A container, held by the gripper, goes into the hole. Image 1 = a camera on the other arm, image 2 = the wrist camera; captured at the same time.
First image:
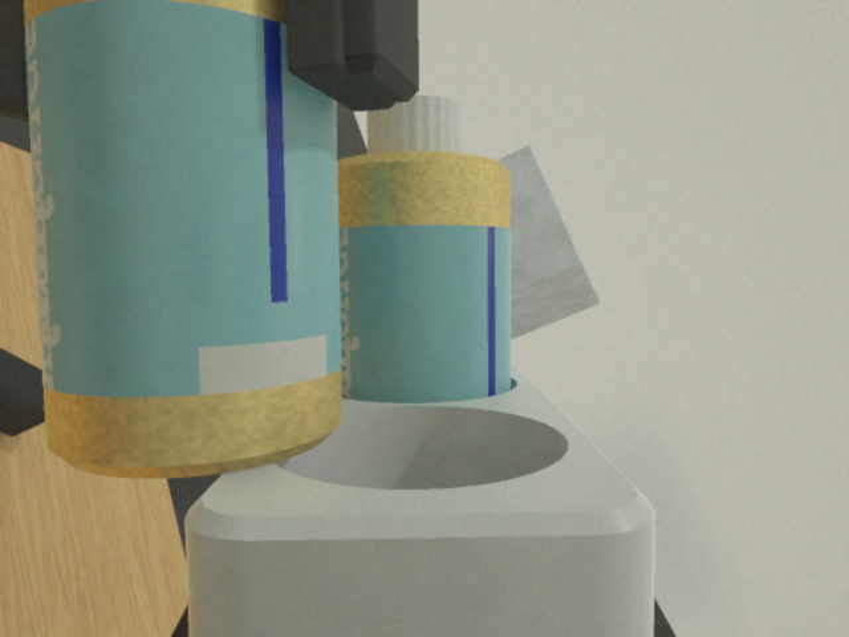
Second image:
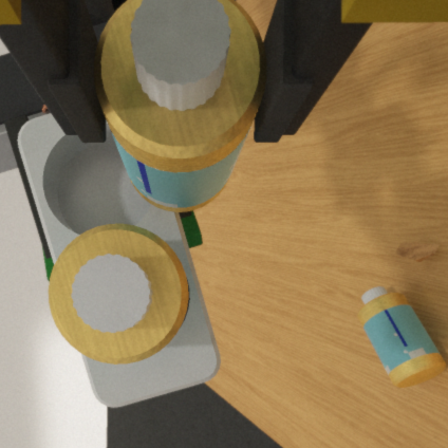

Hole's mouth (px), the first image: [417, 438]
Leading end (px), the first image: [205, 438]
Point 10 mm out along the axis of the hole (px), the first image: [416, 368]
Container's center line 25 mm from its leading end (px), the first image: [199, 262]
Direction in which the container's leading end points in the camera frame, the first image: [0.01, 1.00, 0.07]
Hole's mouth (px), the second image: [99, 181]
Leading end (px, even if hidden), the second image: [179, 159]
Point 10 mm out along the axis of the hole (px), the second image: [94, 173]
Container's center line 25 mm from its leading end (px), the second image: [179, 134]
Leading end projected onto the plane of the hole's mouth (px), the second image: [179, 159]
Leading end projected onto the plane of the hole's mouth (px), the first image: [205, 439]
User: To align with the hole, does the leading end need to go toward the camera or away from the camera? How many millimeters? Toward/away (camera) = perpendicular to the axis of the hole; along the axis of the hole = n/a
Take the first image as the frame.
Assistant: 6.2 mm toward
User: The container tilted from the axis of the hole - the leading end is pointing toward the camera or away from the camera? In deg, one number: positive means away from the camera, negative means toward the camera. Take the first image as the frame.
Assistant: 0
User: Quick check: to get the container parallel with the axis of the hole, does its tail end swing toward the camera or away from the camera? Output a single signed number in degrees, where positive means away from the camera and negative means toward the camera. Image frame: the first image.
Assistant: 0
